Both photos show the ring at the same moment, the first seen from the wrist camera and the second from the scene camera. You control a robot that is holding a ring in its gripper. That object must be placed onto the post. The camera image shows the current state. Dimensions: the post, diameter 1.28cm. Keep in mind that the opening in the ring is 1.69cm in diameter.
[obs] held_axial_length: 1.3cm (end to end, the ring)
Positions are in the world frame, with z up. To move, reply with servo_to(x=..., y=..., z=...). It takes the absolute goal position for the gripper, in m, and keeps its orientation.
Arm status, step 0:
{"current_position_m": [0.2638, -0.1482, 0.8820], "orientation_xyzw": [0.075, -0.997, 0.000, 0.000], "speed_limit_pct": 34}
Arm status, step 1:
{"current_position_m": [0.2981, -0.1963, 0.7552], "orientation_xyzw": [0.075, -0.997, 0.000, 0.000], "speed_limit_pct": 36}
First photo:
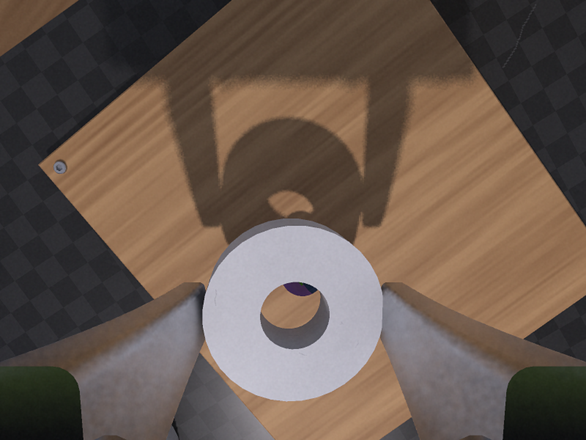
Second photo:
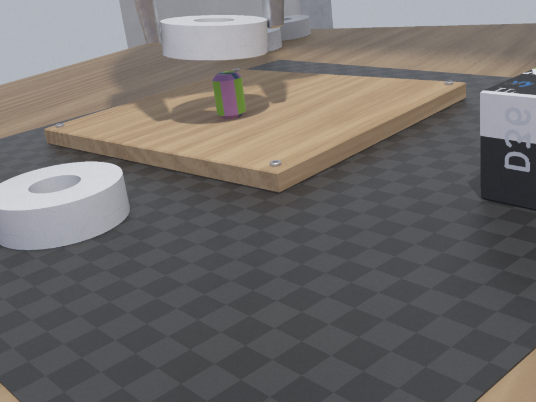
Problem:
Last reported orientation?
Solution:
[0.075, -0.997, 0.000, 0.000]

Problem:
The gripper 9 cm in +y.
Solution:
servo_to(x=0.2981, y=-0.1063, z=0.7552)

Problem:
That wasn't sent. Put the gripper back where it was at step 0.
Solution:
servo_to(x=0.2638, y=-0.1482, z=0.8820)
